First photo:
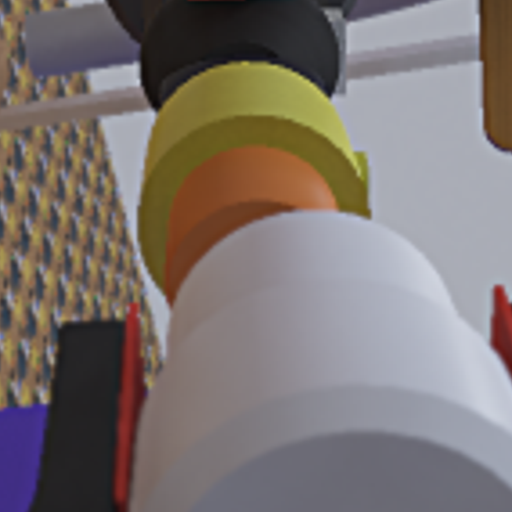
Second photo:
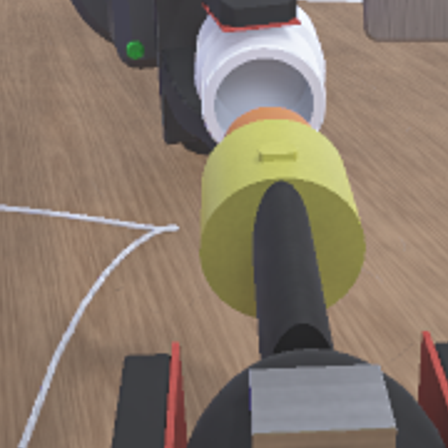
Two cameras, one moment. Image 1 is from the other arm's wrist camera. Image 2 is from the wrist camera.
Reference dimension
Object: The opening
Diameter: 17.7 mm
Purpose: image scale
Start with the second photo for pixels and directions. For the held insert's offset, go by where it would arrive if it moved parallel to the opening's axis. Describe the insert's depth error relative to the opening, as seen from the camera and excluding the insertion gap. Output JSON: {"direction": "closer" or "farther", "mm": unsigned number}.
{"direction": "farther", "mm": 3.6}
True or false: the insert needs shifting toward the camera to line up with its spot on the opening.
True
